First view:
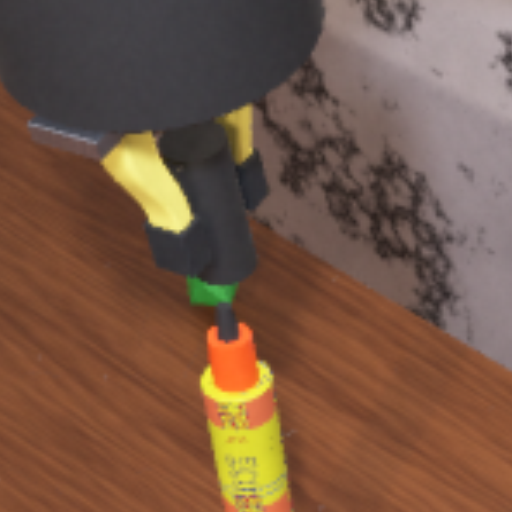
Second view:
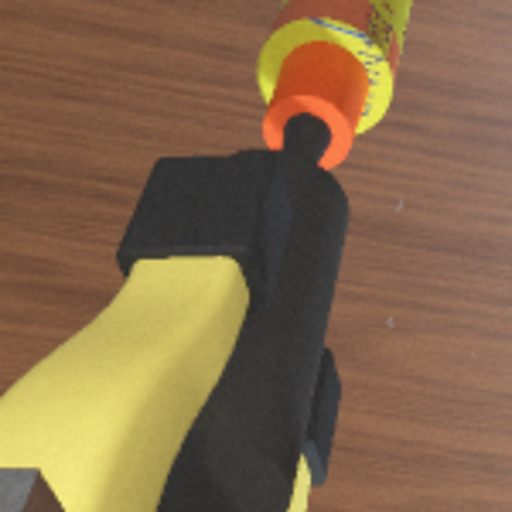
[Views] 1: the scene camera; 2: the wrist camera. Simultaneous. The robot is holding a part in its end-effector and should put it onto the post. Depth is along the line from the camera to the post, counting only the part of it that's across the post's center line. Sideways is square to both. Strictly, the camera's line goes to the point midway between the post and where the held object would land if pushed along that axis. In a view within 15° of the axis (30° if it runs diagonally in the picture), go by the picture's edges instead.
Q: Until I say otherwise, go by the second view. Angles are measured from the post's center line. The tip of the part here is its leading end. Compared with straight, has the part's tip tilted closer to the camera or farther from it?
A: Closer to the camera.

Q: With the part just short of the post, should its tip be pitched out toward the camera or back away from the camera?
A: Back away from the camera

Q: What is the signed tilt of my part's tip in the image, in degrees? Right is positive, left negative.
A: -2°

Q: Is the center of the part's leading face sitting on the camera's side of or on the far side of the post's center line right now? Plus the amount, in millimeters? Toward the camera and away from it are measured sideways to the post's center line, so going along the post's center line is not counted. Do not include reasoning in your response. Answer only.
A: Camera's side, 3.2 mm

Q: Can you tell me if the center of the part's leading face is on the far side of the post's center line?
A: No

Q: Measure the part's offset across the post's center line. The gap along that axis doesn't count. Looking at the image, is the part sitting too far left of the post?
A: Yes
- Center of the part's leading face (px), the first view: [225, 264]
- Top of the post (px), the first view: [223, 305]
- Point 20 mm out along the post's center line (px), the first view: [214, 249]
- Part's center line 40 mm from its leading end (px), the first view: [195, 151]
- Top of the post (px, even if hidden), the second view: [295, 173]
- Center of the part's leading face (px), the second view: [277, 204]
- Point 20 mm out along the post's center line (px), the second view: [267, 259]
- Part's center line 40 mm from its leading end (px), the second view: [205, 456]
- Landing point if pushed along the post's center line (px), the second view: [294, 153]
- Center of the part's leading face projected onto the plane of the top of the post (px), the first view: [231, 300]
